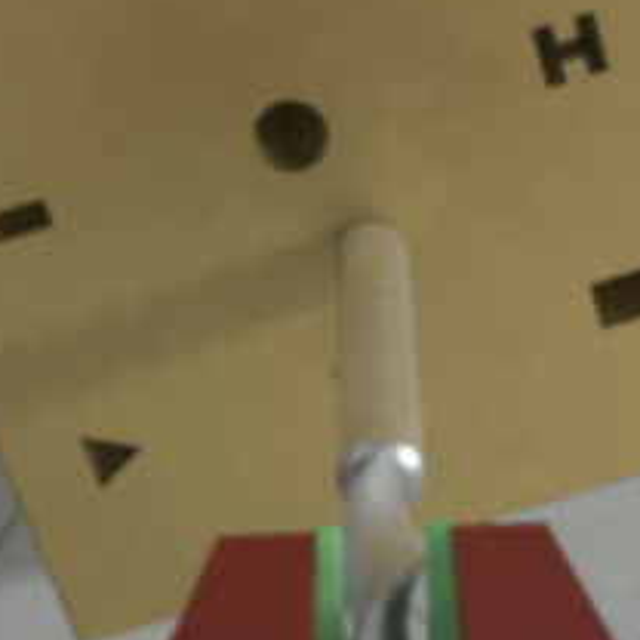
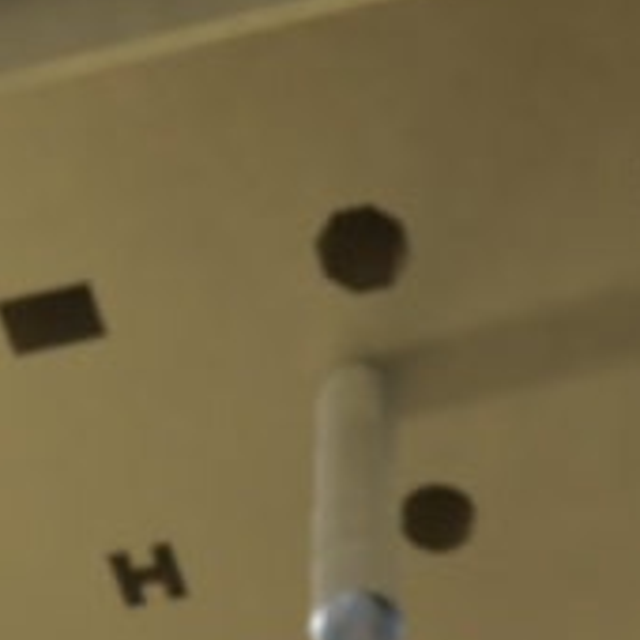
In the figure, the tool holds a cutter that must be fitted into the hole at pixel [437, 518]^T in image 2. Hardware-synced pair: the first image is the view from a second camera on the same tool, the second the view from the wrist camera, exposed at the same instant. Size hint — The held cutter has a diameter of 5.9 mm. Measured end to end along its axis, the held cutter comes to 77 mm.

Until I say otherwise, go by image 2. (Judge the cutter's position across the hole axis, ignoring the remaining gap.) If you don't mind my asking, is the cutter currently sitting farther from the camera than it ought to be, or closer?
closer
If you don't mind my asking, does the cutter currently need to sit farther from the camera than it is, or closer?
farther
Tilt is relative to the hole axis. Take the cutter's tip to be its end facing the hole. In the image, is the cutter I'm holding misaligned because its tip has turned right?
No
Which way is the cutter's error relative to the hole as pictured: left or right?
Left
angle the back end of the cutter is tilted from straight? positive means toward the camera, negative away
+3.7°
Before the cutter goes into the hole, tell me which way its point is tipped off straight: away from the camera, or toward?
Away
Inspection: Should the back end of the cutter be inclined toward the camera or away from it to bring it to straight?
The back end should be inclined 3.7° away from the camera.
